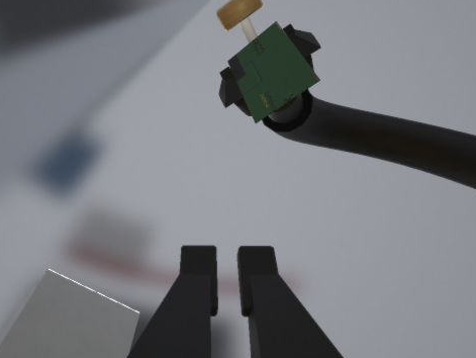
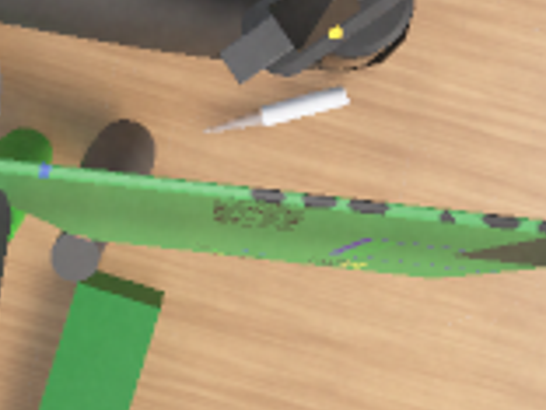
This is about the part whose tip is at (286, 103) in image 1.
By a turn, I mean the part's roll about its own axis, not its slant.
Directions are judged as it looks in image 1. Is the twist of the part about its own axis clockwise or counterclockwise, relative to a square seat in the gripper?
Counterclockwise

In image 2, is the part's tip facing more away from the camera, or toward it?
Away

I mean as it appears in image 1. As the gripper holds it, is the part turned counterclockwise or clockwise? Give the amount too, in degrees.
Counterclockwise, 6°
